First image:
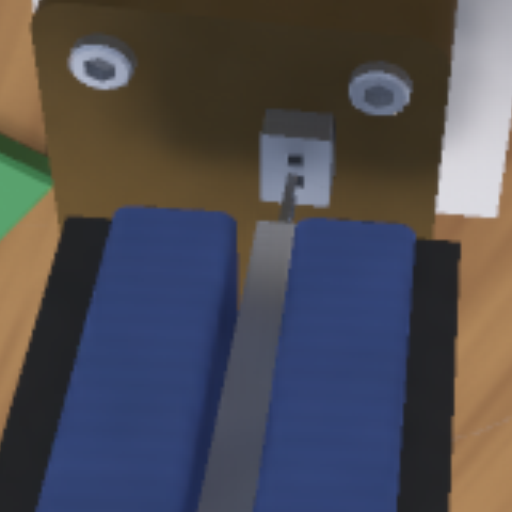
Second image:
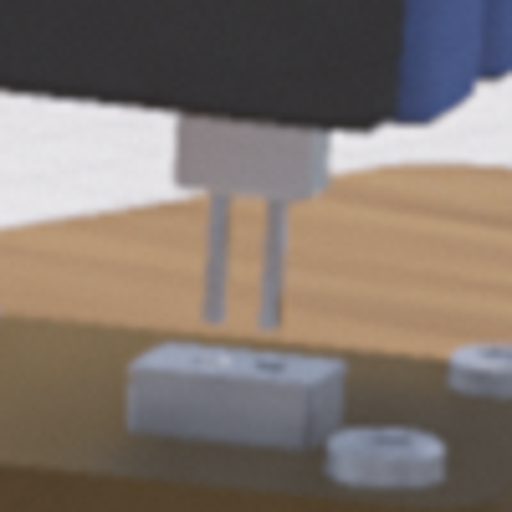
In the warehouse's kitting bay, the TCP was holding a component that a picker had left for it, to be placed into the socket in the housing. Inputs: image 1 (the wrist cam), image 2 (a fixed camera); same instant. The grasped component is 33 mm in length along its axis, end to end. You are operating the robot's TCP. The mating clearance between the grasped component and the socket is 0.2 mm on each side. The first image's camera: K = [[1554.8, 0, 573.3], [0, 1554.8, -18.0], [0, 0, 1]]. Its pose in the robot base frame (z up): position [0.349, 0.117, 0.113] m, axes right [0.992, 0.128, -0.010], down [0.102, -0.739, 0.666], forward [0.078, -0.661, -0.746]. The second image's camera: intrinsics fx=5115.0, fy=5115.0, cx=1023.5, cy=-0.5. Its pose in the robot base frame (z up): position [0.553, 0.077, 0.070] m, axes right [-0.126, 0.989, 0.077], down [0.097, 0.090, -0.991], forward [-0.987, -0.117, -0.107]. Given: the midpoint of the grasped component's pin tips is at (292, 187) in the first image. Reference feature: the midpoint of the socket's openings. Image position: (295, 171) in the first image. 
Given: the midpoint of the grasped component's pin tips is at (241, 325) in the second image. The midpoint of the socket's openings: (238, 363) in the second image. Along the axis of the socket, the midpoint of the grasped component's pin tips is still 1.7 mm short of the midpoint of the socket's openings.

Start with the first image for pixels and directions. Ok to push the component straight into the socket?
Yes. It's lined up and straight, so push it straight in.
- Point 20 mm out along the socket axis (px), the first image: (255, 380)
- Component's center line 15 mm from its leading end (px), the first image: (262, 341)
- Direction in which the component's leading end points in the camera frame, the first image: [0.01, -0.66, 0.75]
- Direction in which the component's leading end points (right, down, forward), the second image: [-0.08, 0.99, 0.11]
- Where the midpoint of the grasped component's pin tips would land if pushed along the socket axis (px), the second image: (238, 363)
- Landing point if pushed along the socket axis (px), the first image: (295, 171)
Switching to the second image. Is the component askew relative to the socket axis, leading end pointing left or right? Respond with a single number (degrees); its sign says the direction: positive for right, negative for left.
0
